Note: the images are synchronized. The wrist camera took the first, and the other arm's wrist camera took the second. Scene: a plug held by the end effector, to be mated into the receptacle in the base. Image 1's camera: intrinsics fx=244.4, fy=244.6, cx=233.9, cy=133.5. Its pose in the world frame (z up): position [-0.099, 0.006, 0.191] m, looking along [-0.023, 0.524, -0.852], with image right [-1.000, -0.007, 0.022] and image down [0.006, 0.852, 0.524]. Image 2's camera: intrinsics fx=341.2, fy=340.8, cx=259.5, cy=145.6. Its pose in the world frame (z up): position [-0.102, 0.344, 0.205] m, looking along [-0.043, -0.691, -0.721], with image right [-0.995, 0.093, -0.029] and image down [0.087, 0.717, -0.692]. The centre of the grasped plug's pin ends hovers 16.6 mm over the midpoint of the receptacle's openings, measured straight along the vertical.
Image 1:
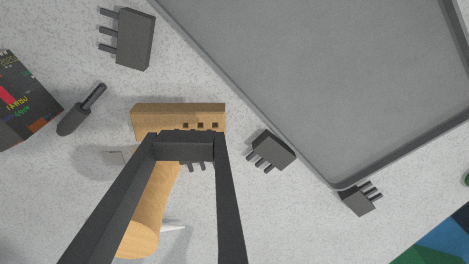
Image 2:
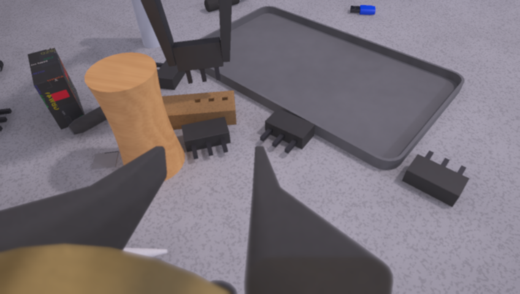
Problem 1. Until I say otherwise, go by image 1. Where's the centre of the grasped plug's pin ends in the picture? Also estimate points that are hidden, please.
(193, 131)
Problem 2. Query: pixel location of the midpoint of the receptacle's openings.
(199, 125)
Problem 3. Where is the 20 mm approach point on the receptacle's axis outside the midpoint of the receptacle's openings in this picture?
(197, 138)
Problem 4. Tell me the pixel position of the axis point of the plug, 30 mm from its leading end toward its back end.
(184, 149)
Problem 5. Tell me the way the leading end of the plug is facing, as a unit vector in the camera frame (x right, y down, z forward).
[0.03, -0.39, 0.92]
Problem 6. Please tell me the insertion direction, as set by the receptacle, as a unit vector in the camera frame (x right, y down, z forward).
[-0.02, -0.52, 0.85]
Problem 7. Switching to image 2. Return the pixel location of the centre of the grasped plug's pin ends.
(204, 80)
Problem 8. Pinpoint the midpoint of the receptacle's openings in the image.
(210, 99)
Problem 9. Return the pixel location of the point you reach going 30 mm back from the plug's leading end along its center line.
(197, 47)
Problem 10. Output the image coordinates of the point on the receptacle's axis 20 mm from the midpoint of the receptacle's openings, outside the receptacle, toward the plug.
(207, 80)
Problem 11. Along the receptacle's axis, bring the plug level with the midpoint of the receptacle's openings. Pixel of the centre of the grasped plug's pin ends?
(207, 96)
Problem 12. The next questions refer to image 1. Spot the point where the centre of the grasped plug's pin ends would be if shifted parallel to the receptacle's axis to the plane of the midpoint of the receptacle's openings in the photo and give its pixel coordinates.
(195, 120)
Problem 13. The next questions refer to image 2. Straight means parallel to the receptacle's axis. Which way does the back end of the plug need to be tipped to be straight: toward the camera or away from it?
The back end needs to be tipped toward the camera.
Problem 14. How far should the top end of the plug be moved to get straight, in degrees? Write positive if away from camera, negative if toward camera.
-9.1°
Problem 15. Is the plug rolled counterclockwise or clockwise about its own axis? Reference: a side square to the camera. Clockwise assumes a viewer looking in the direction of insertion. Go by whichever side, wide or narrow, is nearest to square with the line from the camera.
Clockwise
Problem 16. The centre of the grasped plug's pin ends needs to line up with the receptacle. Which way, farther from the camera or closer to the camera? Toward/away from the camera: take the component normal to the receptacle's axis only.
Closer
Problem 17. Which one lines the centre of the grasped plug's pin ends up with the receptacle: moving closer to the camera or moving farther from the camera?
Closer
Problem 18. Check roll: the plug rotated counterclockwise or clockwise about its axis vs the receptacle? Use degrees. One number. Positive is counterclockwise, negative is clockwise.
0.0
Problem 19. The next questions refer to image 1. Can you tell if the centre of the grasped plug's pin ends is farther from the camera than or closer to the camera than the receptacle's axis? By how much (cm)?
Closer, 0.35 cm
